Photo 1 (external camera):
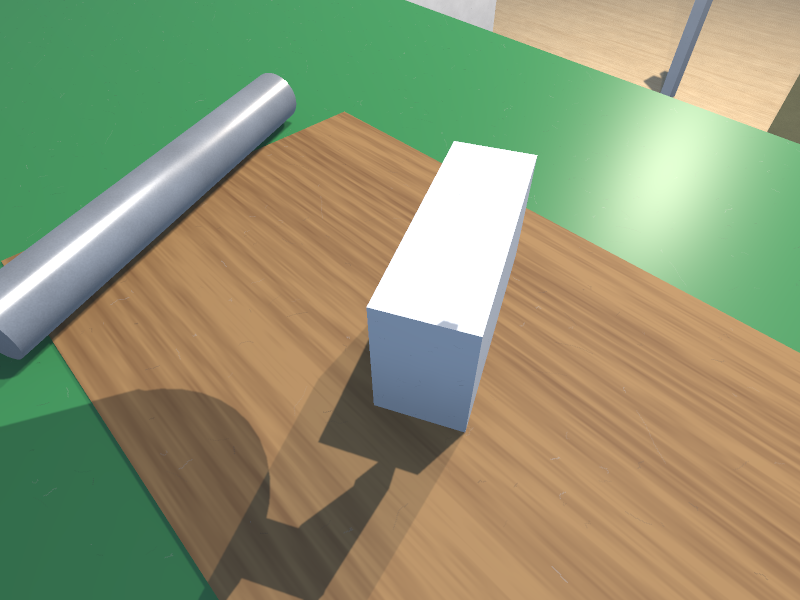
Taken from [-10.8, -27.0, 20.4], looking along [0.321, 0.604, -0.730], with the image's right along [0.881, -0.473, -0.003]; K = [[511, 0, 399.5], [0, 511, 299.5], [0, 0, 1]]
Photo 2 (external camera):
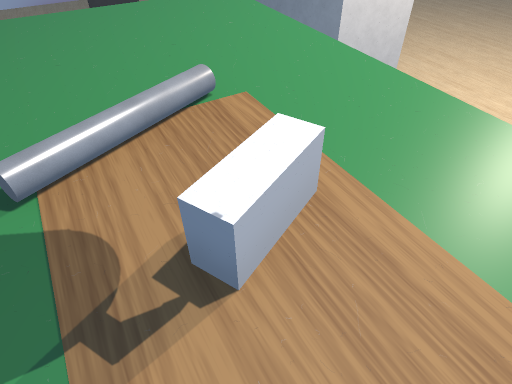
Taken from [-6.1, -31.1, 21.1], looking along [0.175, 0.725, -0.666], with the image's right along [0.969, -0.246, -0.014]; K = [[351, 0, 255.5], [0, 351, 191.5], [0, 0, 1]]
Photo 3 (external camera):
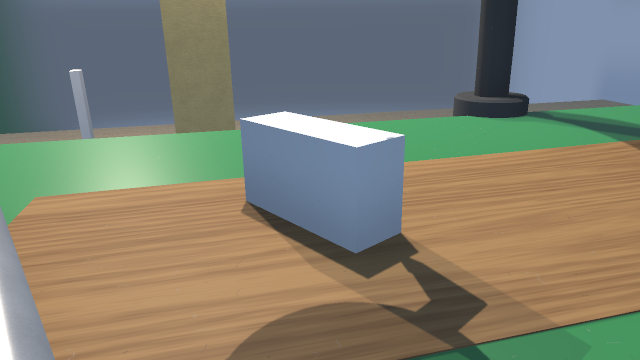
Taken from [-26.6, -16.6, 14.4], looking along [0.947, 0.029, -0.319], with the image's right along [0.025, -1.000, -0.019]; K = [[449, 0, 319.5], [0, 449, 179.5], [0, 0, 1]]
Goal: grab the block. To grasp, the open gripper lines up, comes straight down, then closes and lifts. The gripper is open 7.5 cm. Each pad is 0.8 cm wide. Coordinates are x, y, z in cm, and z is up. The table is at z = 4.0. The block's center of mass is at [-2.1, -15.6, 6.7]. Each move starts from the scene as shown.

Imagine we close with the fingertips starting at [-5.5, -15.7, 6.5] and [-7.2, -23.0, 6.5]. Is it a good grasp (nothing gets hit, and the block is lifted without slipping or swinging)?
No.

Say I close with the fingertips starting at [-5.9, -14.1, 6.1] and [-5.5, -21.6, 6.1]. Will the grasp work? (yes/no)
no

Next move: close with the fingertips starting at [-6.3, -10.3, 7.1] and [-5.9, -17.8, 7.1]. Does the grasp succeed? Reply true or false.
false

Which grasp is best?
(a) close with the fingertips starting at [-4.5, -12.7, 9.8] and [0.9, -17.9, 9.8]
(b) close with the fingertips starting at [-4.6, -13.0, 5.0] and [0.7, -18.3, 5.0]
(b)

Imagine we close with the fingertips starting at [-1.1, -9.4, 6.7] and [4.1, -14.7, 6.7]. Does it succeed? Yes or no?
Yes

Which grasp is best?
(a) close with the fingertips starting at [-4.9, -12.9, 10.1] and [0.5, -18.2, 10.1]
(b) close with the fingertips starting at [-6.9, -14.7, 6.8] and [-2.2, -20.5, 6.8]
(b)

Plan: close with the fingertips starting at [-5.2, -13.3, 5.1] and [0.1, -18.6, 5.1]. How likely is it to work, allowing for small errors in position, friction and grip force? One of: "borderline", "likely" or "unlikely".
likely

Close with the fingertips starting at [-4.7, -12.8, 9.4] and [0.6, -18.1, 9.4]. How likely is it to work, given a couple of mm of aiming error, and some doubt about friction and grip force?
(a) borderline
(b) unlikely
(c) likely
a
